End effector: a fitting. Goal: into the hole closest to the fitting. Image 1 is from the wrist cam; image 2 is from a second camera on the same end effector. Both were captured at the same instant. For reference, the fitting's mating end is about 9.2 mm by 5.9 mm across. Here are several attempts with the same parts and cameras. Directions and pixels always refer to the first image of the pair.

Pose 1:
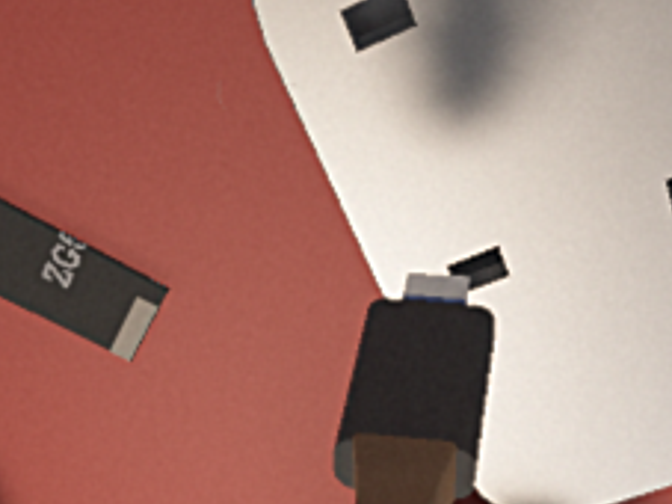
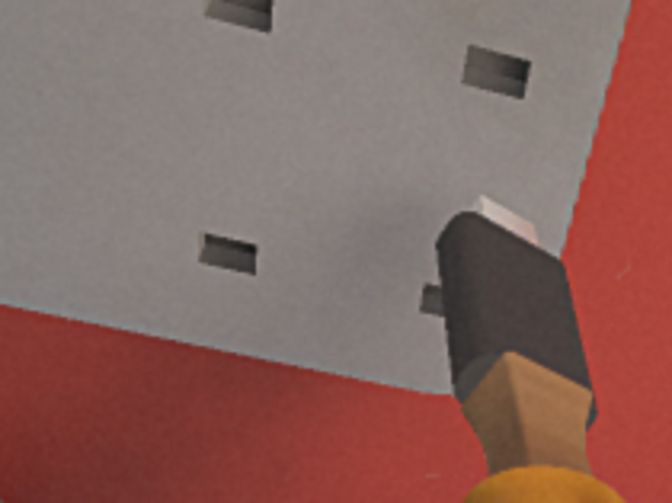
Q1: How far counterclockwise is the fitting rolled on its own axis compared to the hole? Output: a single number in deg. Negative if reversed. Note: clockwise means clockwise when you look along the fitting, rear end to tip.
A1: -23

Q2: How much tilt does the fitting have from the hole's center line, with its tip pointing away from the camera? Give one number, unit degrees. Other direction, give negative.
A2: -4

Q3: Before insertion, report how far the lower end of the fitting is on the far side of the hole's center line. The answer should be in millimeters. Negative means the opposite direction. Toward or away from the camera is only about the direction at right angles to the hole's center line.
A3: -10
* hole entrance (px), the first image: (478, 271)
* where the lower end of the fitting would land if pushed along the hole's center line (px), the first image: (434, 219)

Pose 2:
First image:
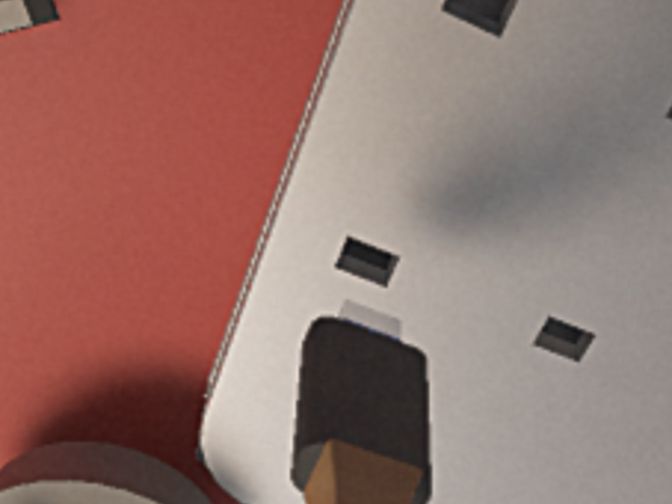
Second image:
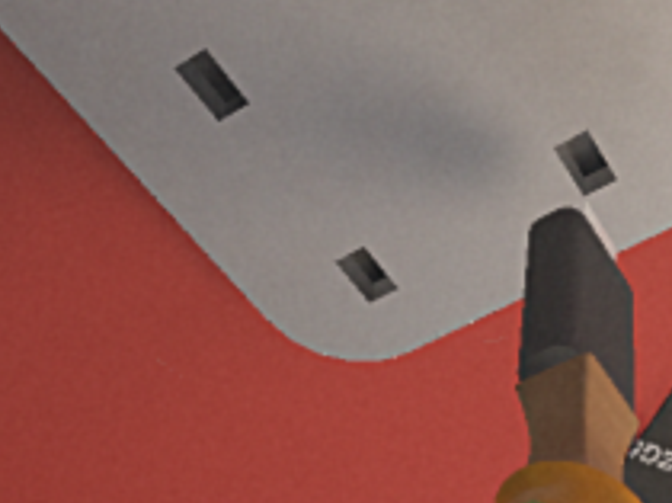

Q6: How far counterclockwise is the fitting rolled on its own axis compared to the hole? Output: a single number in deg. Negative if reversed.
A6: 0

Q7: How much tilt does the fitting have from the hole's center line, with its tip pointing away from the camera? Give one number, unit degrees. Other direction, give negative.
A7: 0

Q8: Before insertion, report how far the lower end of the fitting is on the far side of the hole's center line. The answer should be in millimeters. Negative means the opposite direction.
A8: 0
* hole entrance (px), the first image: (367, 262)
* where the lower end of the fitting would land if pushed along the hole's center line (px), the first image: (367, 262)

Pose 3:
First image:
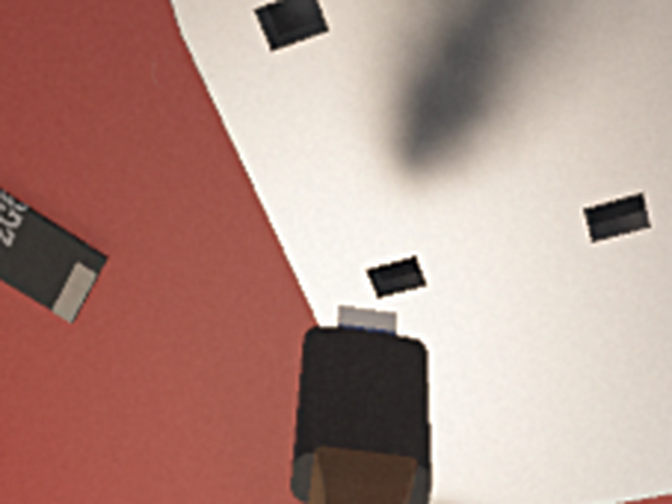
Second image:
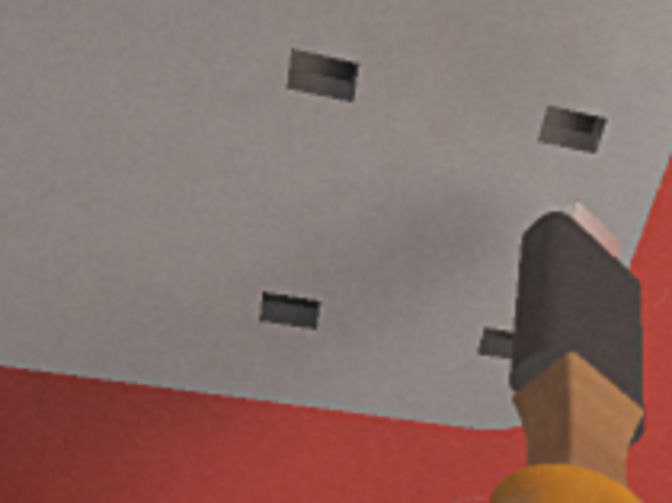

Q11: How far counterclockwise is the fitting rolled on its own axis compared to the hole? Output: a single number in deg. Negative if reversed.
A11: -30

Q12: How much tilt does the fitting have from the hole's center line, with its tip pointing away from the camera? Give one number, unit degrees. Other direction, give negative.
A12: 4

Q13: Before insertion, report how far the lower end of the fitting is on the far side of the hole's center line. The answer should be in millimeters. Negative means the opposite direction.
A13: -3
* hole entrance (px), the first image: (396, 277)
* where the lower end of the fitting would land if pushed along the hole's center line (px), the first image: (383, 255)

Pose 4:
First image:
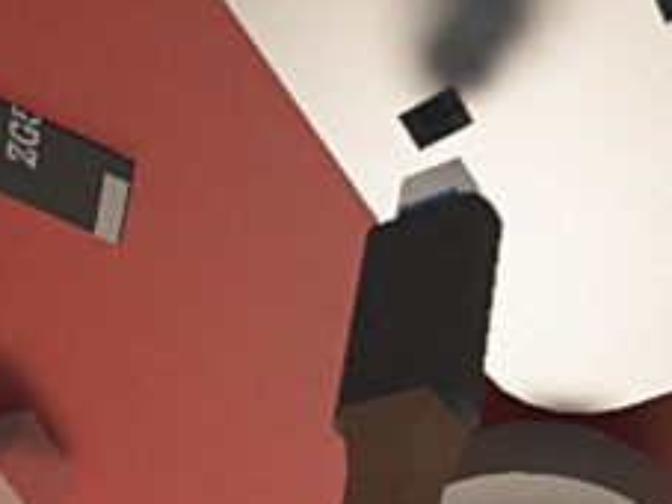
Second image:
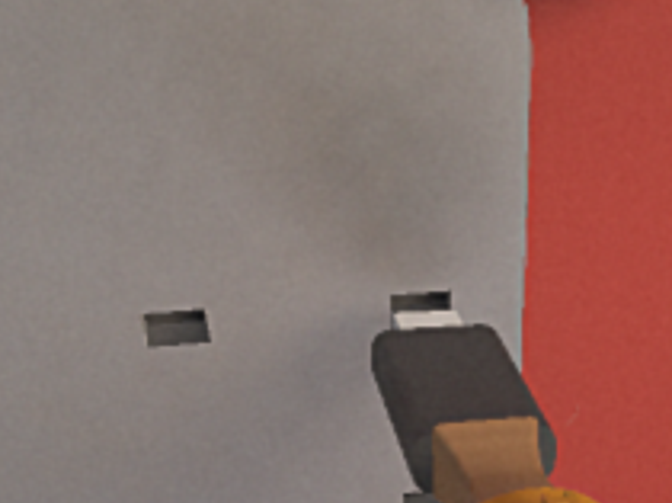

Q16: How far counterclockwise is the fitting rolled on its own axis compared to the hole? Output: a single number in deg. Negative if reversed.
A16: -4

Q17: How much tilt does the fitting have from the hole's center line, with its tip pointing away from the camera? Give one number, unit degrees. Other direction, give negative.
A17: -10

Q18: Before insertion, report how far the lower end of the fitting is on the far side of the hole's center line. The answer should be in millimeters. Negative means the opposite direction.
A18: 2
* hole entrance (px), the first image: (435, 119)
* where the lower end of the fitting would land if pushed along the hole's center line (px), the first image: (454, 138)

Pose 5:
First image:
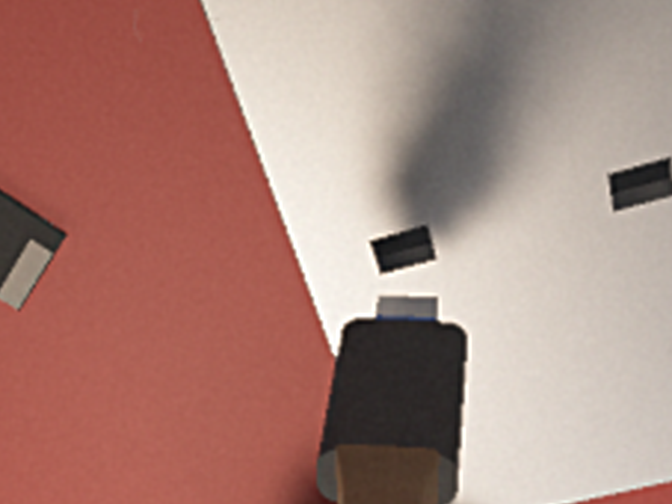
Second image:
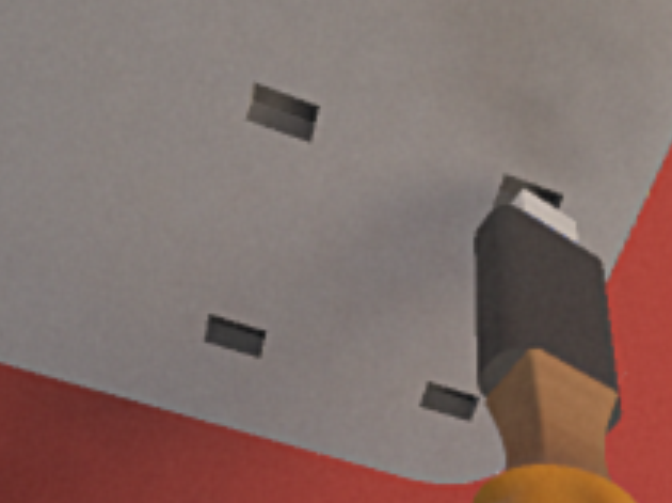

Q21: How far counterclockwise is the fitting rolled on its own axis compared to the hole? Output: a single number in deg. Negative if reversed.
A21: -16

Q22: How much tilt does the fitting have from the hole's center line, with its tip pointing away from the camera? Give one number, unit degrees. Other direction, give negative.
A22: -2

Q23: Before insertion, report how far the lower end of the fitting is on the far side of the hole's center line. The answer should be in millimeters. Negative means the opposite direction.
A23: 4
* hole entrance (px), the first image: (403, 250)
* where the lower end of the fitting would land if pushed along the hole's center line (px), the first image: (407, 275)
